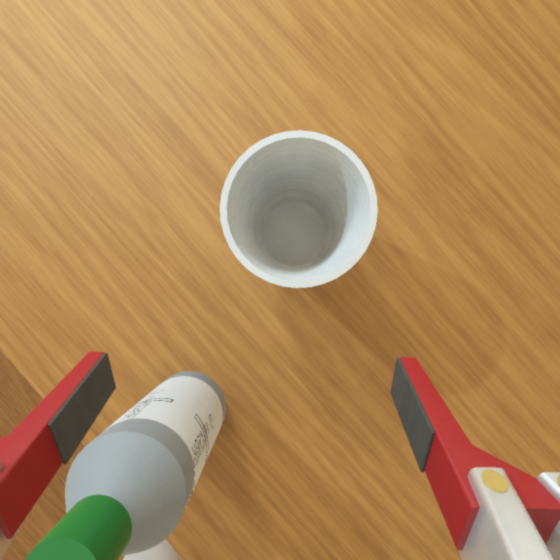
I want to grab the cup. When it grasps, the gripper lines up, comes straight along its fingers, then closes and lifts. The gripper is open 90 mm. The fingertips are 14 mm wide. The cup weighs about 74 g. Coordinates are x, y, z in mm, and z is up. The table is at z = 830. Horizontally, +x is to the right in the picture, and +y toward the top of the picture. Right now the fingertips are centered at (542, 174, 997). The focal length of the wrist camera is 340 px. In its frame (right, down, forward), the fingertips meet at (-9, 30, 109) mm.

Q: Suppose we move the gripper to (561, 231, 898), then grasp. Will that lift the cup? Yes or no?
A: Yes

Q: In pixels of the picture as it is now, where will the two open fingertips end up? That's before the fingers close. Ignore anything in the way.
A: (224, 234) and (371, 236)

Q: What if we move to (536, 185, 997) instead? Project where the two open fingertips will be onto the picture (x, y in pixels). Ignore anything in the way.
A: (93, 335) and (373, 339)

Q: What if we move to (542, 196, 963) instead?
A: (153, 296) and (366, 299)

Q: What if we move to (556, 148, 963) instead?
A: (186, 409) and (401, 414)

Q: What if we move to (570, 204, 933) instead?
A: (229, 277) and (407, 279)

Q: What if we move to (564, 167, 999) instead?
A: (178, 392) and (465, 398)

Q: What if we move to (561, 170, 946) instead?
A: (207, 349) and (399, 352)

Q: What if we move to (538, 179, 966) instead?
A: (140, 338) and (359, 342)
